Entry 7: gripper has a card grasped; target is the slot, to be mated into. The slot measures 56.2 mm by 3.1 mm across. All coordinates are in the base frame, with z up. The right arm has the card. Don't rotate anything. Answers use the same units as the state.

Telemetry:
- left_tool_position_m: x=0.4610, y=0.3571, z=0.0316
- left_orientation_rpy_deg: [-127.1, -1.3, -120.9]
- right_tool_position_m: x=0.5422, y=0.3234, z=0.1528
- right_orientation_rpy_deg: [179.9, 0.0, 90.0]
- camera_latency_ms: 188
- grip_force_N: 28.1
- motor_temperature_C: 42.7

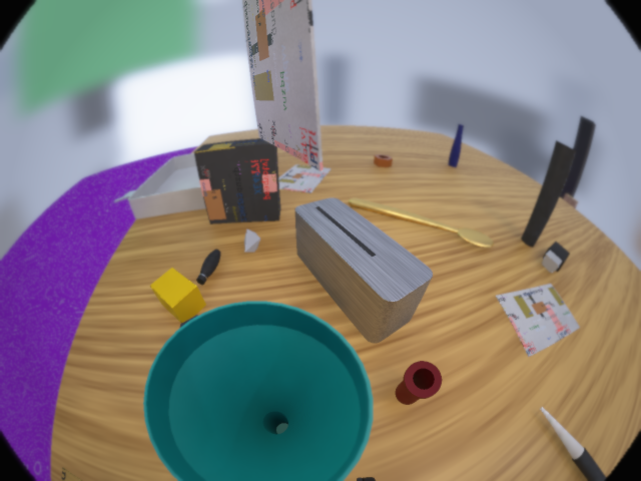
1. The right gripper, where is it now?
x=0.5422, y=0.3234, z=0.1528
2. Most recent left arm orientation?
[-127.1, -1.3, -120.9]
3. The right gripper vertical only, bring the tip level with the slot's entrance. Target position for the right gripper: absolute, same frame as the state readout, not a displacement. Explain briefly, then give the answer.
Now at x=0.5422, y=0.3234, z=0.1528
Move by x=0.0000, y=0.0000, z=-0.0521
x: 0.5422 + 0.0000 = 0.5422
y: 0.3234 + 0.0000 = 0.3234
z: 0.1528 - 0.0521 = 0.1007
So: x=0.5422, y=0.3234, z=0.1007
